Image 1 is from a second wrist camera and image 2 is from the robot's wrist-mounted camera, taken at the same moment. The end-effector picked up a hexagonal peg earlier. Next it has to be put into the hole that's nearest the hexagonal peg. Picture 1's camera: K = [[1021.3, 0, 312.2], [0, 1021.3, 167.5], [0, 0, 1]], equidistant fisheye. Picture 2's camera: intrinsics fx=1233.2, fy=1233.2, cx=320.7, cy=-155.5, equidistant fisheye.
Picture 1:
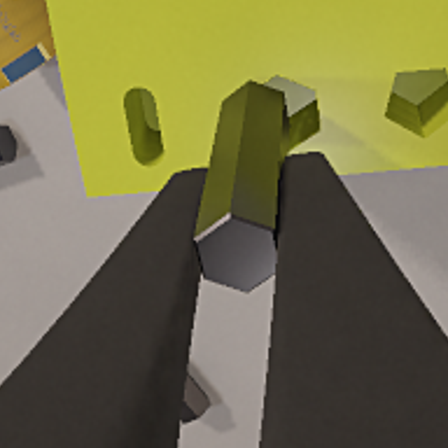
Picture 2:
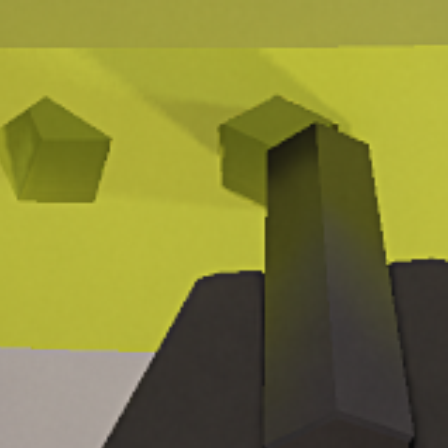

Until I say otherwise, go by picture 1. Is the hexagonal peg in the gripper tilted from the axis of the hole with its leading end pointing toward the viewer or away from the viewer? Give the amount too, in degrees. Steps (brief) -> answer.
Leading end at (256, 112)
50 mm back along its center line: (239, 245)
If it were straight, that would be at (239, 245)
The difference has a component of 0.0 px toward the viewer
At about 5.8 px/mm, that's 0.0 / 5.8 = 0.0 mm
Its rear end leans asin(0.0 / 50) = 0° that way
Final answer: 0°

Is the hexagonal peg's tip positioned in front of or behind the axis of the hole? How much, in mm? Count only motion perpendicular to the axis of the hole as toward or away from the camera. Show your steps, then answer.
Picture 1: leading end at (256, 112), hole at (281, 114)
Picture 2: leading end at (319, 171), hole at (278, 157)
Let g be the gap along the axis, d the offset away from picture 1's camera, and s the offset to the right in picture 1
s ≈ -5.0 mm
In picture 1 it looks -0.1 mm out along the axis: 0.4 g + 0.92 d + 0.03 s = -0.1
In picture 2 it looks 1.7 mm out along the axis: 0.47 g - 0.86 d - 0.18 s = 1.7
Solving: g = 1.0 mm, d = -0.4 mm
Final answer: 0.4 mm in front

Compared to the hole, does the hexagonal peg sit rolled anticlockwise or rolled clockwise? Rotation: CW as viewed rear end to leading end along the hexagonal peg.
Anticlockwise
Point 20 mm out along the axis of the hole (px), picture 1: (278, 159)
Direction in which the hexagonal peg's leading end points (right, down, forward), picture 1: [0.00, -0.44, 0.90]
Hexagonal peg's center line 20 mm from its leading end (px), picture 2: (325, 262)
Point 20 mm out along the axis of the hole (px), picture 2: (279, 246)
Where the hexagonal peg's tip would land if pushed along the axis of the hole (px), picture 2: (318, 167)
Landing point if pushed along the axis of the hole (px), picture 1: (256, 109)

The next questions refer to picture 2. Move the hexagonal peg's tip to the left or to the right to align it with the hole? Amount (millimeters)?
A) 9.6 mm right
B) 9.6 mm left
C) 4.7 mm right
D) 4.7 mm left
D
